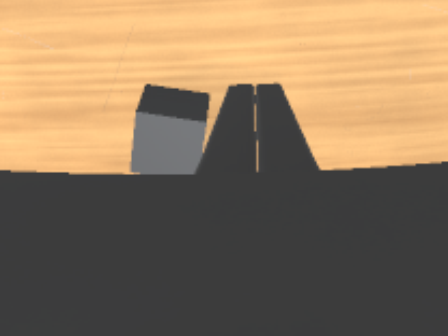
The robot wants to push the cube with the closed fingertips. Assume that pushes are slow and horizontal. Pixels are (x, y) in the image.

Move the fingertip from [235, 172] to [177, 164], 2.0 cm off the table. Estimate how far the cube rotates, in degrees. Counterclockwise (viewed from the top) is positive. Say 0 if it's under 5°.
-35

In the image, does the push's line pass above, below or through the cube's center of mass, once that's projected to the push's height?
Below it
